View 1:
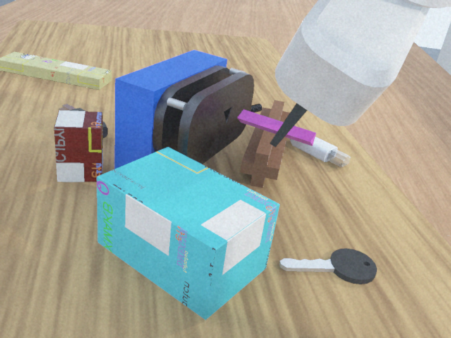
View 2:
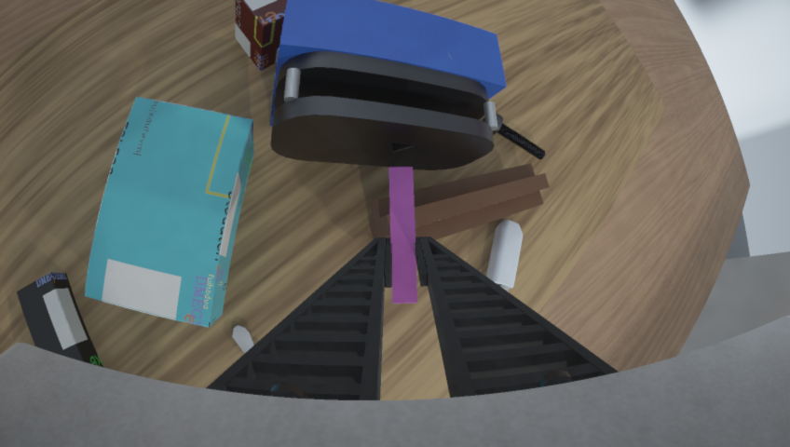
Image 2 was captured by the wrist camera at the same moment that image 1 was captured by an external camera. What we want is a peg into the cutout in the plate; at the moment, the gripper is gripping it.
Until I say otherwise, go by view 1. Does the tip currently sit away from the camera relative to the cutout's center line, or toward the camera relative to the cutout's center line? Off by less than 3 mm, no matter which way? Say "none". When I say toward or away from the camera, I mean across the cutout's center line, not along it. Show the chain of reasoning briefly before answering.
View 1: tip at (240, 116), cutout at (227, 113)
View 2: tip at (400, 168), cutout at (398, 147)
Let g be the gap along the axis, d the offset away from view 1's camera, and s the offset downward in view 1
s ≈ -1.0 mm
In view 1 it looks 8.9 mm out along the axis: 0.92 g + 0.39 d = 8.9
In view 2 it looks 0.5 mm across the axis (right is positive): 0.68 d - 0.74 s = 0.5
Solving: g = 9.8 mm, d = -0.4 mm
=> none

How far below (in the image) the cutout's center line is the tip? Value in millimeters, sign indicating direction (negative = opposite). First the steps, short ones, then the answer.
Tip at (240, 116), cutout at (227, 113)
Gap along the axis ≈ 9.7 mm
Pushed straight in, it lands at (228, 112)
Its miss has a component of 1.4 px up in the image
Scale that way ≈ 1.42 px/mm
Offset = 1.4 / 1.42 = 1.0 mm
=> -1.0

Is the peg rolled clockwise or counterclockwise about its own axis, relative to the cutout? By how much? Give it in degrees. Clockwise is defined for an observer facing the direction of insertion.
Counterclockwise, 21°

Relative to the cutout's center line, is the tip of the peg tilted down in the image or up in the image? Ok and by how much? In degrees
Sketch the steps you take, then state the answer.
Tip at (240, 116)
50 mm back along its center line: (306, 138)
If it were straight, that would be at (306, 138)
The difference has a component of 0.2 px down in the image
At about 1.51 px/mm, that's 0.2 / 1.51 = 0.1 mm
Its back end leans asin(0.1 / 50) = 0° that way
=> 0°
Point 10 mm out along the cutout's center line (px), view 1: (240, 117)
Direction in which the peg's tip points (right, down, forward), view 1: [-0.88, -0.33, 0.35]
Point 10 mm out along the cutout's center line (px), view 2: (399, 169)
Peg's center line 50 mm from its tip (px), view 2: (404, 291)
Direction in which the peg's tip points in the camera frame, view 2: [-0.03, -0.99, 0.14]
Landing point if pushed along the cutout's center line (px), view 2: (400, 146)
